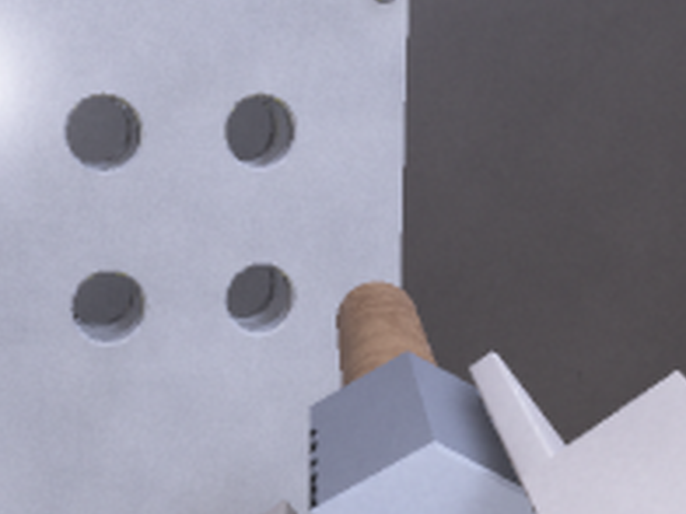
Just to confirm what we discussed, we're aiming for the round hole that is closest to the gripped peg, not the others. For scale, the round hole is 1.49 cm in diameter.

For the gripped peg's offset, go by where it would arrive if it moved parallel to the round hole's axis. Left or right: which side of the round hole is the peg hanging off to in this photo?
right

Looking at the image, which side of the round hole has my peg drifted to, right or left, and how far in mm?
Right, 4.5 mm

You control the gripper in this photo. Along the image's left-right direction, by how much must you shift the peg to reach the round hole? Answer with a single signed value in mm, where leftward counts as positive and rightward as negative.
+4.5 mm

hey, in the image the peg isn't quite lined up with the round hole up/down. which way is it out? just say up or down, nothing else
up

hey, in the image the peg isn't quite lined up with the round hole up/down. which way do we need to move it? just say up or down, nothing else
down

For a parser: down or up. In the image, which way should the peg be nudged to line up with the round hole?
down

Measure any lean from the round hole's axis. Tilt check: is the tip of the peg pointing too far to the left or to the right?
right
